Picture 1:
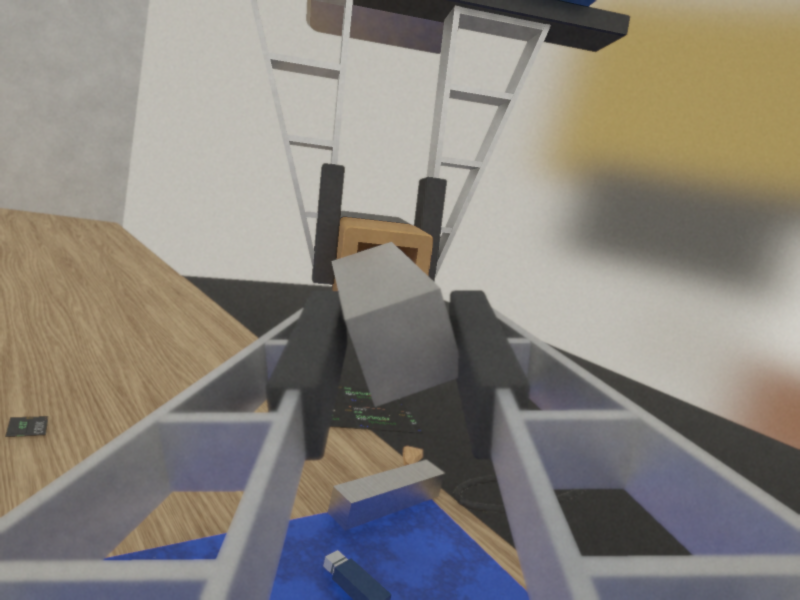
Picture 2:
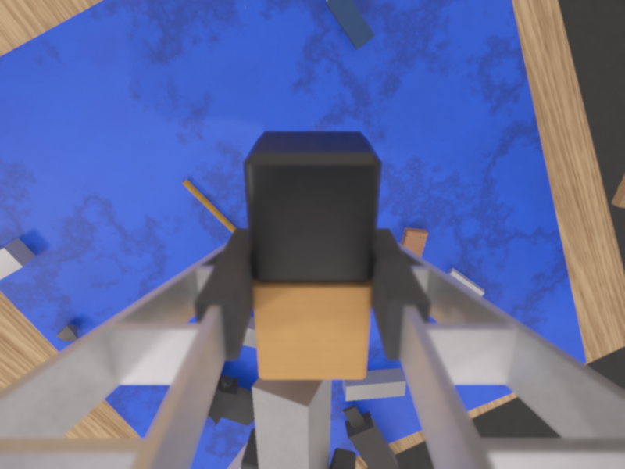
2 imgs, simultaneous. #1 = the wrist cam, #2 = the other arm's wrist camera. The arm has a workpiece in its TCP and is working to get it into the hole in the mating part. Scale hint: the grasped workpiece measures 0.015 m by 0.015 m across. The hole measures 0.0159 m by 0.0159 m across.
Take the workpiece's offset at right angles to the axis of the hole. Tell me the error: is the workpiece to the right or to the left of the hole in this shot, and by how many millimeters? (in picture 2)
To the left, 5 millimeters
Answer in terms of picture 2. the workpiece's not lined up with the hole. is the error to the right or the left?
to the left
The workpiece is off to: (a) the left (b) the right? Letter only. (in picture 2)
a
